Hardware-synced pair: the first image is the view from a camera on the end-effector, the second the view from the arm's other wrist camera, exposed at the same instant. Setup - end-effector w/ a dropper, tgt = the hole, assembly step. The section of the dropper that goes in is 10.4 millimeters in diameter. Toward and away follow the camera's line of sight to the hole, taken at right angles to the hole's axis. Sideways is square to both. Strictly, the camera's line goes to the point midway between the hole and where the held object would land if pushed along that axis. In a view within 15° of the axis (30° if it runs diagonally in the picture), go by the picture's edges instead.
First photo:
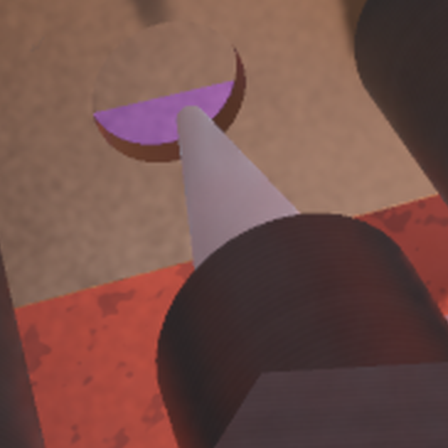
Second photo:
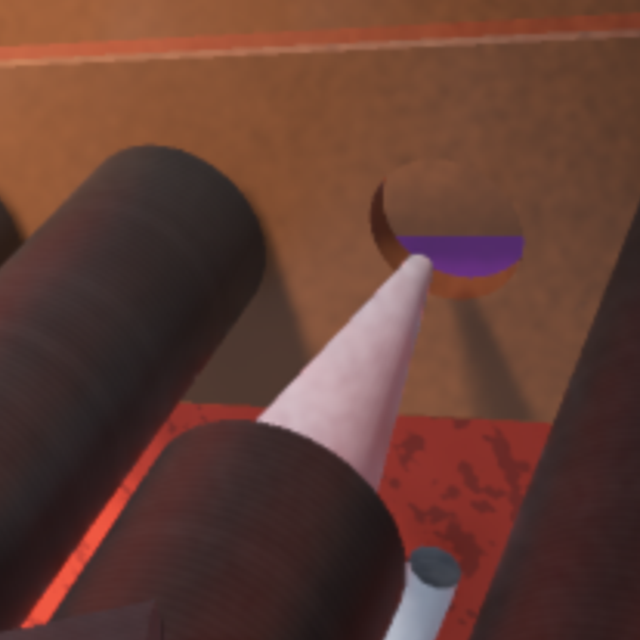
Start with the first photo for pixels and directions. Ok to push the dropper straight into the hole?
Yes. It's lined up and straight, so slide it straight in.
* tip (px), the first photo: (189,118)
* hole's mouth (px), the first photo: (170,92)
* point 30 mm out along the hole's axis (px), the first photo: (265,296)
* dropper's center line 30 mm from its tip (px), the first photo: (291,332)
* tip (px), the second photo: (419,267)
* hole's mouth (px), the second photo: (445,230)
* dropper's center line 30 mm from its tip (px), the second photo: (275,531)
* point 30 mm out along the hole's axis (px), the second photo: (308,472)
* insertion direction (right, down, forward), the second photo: [0.40, -0.38, 0.83]
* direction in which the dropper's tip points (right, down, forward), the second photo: [0.39, -0.39, 0.83]
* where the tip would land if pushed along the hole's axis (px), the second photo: (439,232)
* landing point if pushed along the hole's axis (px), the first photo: (176,89)
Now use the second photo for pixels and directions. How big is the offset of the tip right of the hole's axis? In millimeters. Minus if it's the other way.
0
